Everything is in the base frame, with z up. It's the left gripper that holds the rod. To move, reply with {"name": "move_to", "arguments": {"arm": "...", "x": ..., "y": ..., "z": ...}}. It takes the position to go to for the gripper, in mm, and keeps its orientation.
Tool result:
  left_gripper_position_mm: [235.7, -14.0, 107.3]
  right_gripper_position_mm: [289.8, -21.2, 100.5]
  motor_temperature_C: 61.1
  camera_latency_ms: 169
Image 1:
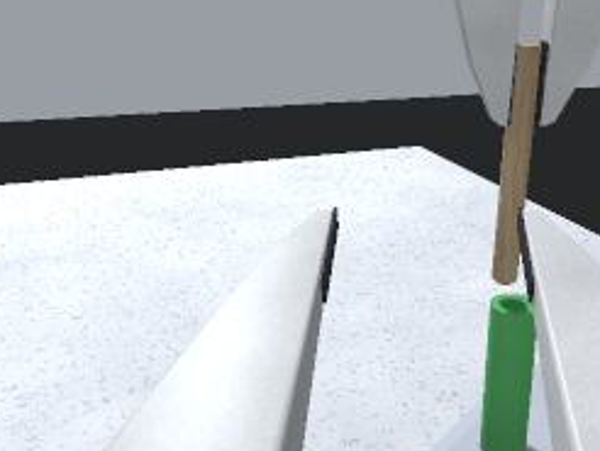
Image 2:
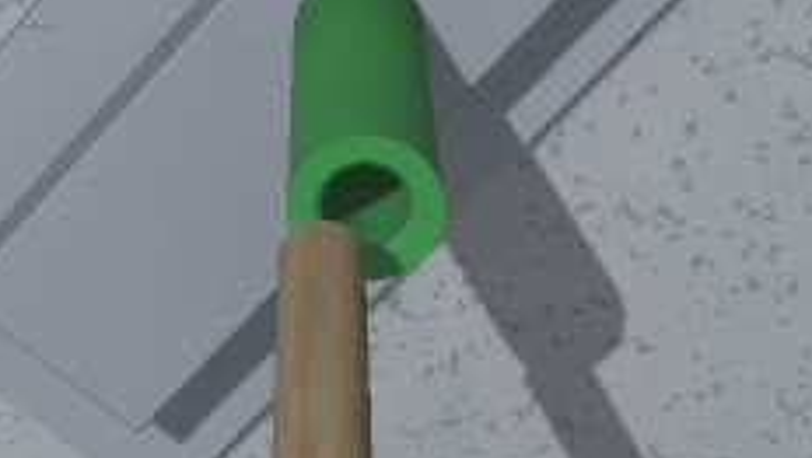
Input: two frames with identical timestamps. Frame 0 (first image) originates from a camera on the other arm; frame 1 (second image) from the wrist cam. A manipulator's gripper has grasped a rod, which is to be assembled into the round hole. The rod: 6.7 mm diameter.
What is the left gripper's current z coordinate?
107.3 mm
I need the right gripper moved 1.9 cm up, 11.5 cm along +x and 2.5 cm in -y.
{"name": "move_to", "arguments": {"arm": "right", "x": 404.8, "y": -46.2, "z": 119.5}}
